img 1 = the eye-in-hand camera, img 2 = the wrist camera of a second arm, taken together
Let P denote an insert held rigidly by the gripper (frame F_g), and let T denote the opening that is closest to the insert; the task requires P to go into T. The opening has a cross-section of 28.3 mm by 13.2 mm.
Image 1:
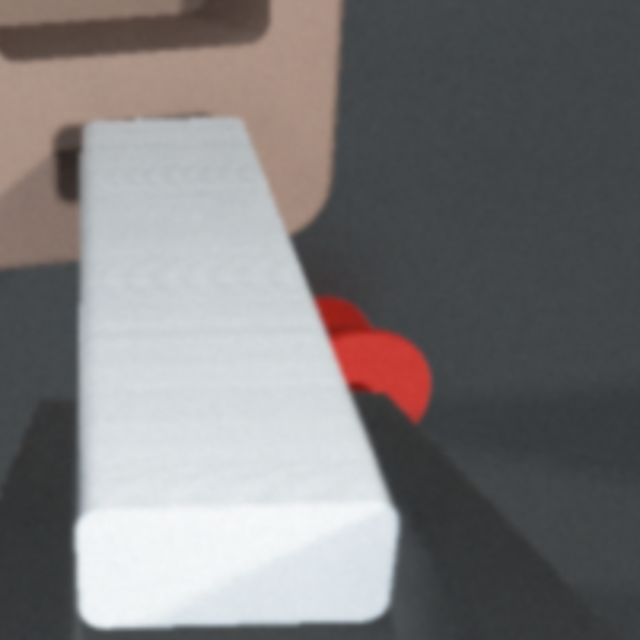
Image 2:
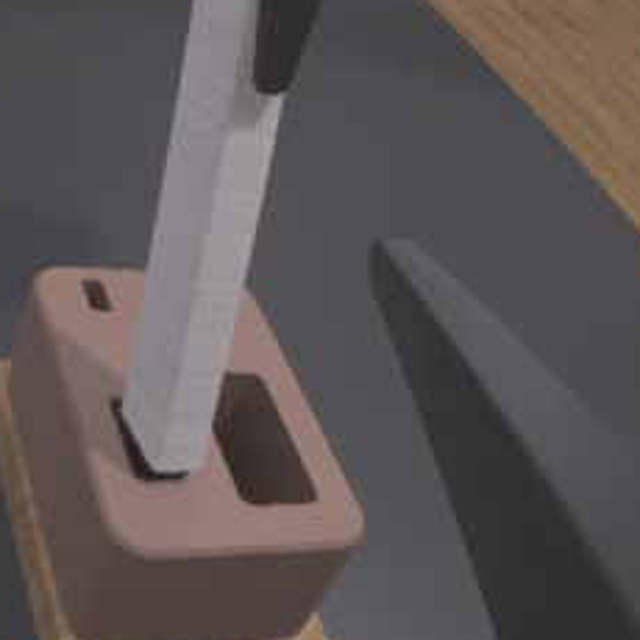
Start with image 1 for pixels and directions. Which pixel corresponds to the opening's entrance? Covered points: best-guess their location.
(136, 161)
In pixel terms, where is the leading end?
(163, 156)
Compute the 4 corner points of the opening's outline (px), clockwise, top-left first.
(56, 130), (214, 116), (213, 190), (59, 205)
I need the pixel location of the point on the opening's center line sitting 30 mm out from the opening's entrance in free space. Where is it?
(184, 209)
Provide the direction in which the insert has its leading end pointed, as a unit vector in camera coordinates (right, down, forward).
[-0.01, -0.51, 0.86]
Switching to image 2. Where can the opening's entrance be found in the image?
(147, 435)
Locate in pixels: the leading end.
(160, 437)
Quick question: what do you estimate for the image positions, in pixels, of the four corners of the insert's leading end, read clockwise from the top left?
(119, 408), (166, 406), (204, 469), (153, 472)
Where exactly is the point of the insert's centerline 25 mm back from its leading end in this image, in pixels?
(178, 349)
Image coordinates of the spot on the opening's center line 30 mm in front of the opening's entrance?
(182, 346)
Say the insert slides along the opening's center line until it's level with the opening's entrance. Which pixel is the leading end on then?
(156, 447)
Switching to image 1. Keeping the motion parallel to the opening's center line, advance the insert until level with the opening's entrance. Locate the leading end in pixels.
(158, 151)
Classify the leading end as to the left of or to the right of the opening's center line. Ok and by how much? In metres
0.004 m right
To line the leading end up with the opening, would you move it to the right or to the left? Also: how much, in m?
0.004 m left
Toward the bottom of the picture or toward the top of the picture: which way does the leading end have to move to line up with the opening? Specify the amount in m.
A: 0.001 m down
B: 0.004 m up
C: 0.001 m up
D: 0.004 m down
A
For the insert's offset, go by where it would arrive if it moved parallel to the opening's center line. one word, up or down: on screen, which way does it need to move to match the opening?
down
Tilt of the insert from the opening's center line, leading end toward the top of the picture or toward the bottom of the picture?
up
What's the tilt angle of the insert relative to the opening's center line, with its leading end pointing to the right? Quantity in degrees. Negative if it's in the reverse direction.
12
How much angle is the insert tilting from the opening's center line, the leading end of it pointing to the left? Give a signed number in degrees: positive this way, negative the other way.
-12
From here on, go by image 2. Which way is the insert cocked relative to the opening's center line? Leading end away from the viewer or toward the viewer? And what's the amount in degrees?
9° toward
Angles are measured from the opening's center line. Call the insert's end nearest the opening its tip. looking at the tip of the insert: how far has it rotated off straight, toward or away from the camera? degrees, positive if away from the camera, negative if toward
-9°
